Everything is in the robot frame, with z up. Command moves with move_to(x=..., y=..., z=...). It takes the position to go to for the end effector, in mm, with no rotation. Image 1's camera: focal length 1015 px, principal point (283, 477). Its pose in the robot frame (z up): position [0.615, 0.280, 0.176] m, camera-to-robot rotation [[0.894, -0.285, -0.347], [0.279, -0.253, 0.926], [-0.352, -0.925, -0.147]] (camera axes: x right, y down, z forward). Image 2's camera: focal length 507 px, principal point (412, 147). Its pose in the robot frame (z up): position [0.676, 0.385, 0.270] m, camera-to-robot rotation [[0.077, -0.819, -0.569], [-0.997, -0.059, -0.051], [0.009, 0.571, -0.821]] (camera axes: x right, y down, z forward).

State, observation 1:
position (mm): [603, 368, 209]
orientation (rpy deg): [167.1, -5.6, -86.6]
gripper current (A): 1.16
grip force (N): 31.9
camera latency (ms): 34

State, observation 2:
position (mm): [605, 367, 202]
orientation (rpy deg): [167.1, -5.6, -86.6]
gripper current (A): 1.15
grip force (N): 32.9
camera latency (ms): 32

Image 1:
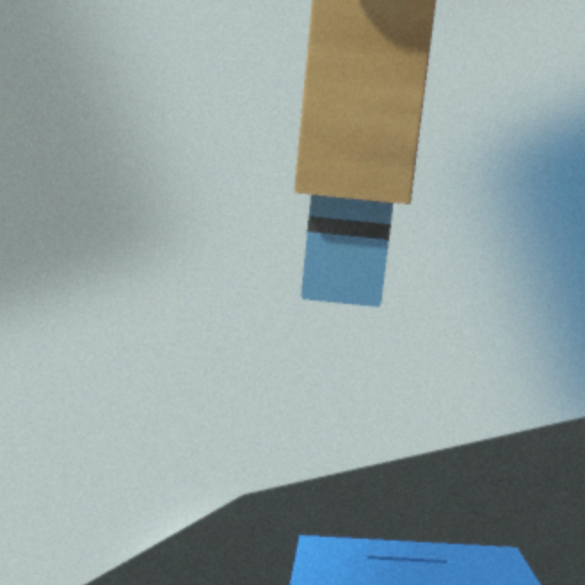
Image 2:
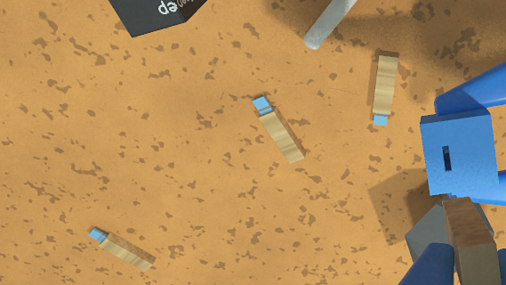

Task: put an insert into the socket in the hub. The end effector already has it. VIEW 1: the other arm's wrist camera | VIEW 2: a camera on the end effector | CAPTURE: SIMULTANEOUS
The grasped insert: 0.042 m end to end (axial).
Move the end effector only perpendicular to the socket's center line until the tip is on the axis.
move_to(x=612, y=369, z=199)

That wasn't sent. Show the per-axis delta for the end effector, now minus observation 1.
[2, -1, -7]

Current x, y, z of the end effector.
[605, 367, 202]
